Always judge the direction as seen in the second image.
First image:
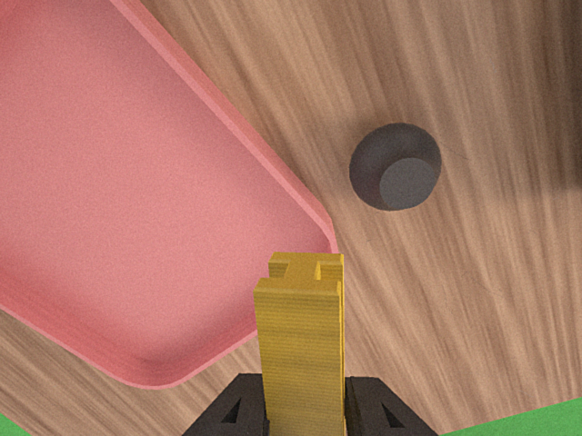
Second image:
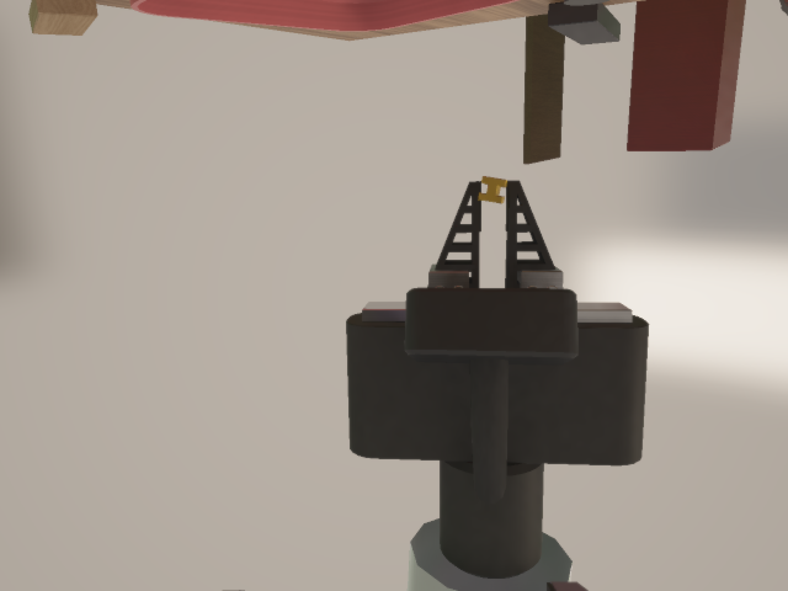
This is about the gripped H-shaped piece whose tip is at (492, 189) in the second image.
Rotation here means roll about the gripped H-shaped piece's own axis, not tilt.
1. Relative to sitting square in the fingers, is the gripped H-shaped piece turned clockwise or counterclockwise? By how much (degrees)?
clockwise, 10 degrees
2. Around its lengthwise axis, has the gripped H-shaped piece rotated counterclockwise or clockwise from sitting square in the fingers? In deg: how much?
clockwise, 10 degrees
